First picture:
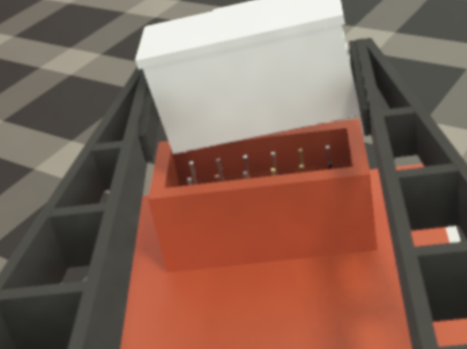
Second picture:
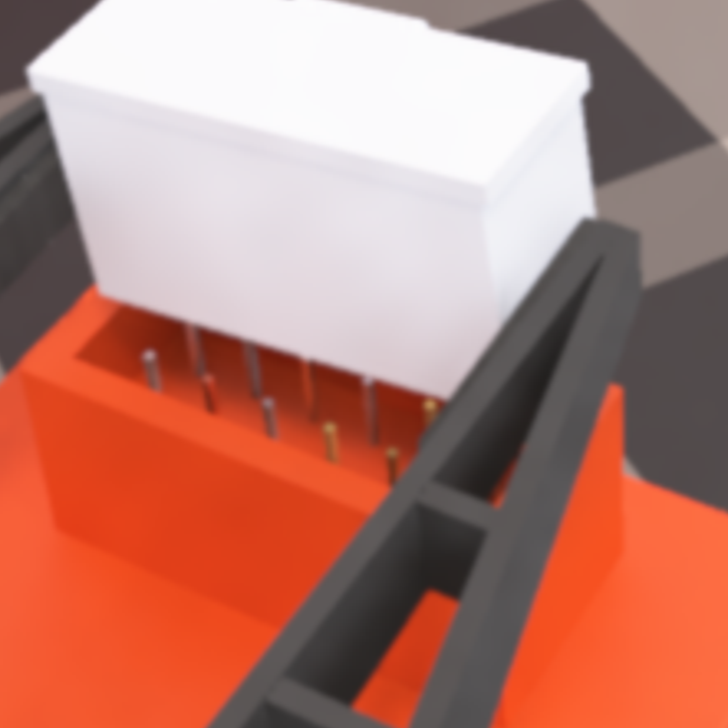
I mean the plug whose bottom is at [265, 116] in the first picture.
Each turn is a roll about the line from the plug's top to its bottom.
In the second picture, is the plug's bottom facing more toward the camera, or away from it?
away
